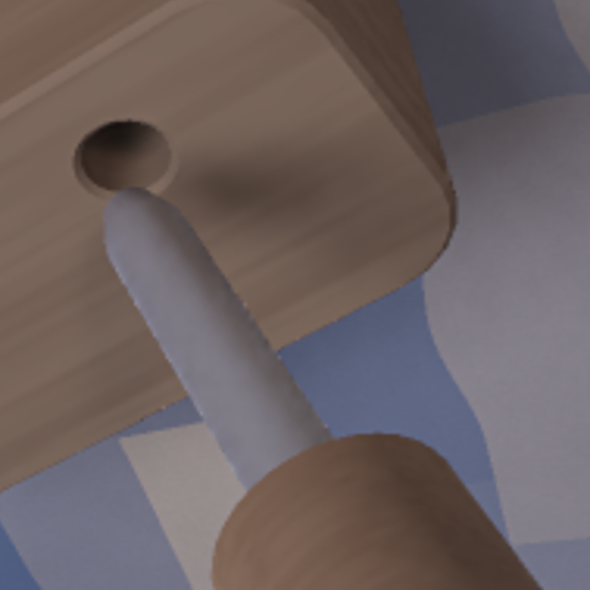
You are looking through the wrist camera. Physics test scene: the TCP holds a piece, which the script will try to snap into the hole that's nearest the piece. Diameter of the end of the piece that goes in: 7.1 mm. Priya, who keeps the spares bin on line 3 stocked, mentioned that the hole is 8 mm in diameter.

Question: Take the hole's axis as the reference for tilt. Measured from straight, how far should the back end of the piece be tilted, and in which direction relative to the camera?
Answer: 6°, away from the camera
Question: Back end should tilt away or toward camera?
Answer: away
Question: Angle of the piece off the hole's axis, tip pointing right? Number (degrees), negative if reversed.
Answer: -16
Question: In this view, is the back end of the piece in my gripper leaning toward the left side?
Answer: No
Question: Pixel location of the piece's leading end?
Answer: (130, 211)
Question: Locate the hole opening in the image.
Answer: (126, 162)
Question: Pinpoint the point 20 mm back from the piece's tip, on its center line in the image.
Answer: (213, 343)
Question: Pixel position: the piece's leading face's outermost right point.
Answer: (156, 205)
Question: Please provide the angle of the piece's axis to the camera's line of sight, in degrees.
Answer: 36
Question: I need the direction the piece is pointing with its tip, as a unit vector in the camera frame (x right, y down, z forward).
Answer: [-0.26, -0.51, 0.82]
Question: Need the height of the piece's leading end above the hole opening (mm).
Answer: 6.8
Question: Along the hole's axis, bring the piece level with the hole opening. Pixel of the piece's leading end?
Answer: (126, 162)
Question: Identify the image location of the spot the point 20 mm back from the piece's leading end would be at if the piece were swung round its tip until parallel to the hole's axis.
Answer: (144, 377)
